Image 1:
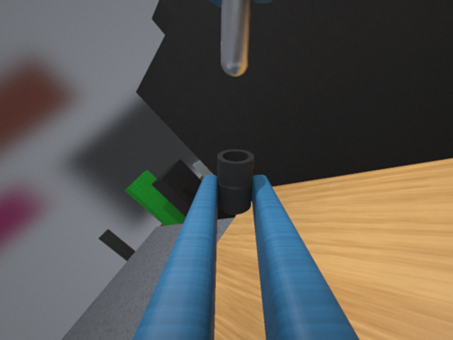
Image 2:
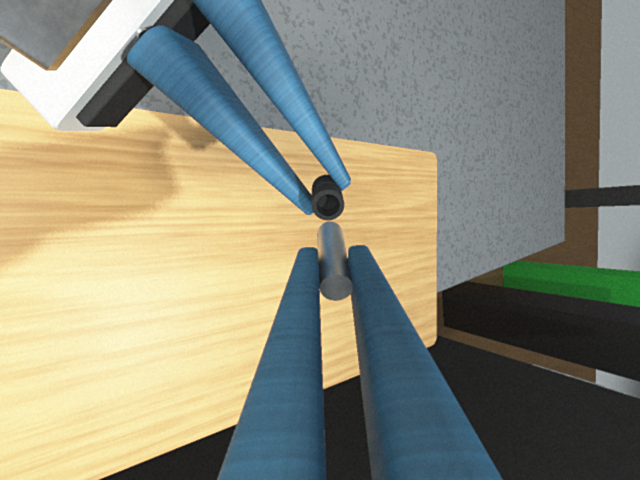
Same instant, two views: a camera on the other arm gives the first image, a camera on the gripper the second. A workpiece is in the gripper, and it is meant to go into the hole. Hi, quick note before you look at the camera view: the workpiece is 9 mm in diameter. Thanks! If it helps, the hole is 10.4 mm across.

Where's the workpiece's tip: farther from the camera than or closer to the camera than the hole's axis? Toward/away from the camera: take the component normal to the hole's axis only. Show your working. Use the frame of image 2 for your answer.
Image 2: tip at [329, 228], hole at [328, 205]
Image 1: tip at [234, 76], hole at [235, 156]
Let g be the gap along the axis, d the offset away from image 2's camera, and s the offset to the right in image 2
s ≈ -0.5 mm
In image 2 it looks 8.1 mm out along the axis: 0.37 g + 0.93 d = 8.1
In image 1 it looks 25.8 mm out along the axis: 0.92 g + 0.34 d + 0.19 s = 25.8
Solving: g = 29.2 mm, d = -2.9 mm
=> closer
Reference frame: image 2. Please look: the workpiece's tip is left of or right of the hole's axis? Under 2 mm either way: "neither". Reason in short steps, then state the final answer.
Tip at [329, 228], hole at [328, 205]
Gap along the axis ≈ 29.1 mm
Pushed straight in, it lands at [326, 199]
Its miss has a component of 1.1 px left
Scale that way ≈ 2.28 px/mm
Offset = 1.1 / 2.28 = 0.5 mm
=> neither
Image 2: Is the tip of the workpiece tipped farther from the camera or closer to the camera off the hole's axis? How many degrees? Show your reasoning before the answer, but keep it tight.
Tip at [329, 228]
30 mm back along its center line: [335, 278]
If it were straight, that would be at [334, 274]
The difference has a component of 4.4 px farther from the camera
At about 2.97 px/mm, that's 4.4 / 2.97 = 1.5 mm
Its rear end leans asin(1.5 / 30) = 3° that way, so its tip points closer to the camera
=> 3 deg closer
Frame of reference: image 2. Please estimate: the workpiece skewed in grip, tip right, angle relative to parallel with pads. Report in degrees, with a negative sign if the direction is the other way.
0
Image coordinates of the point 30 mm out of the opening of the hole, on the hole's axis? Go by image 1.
[237, 72]
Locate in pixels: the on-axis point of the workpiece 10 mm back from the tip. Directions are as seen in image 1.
[235, 40]
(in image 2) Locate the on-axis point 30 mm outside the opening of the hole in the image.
[331, 236]
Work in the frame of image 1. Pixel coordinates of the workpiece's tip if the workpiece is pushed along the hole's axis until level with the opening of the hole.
[233, 158]
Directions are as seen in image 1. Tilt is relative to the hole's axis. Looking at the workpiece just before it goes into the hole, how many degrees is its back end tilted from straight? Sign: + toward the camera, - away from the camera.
-3°
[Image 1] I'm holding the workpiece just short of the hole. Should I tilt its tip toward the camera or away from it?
Away from the camera.
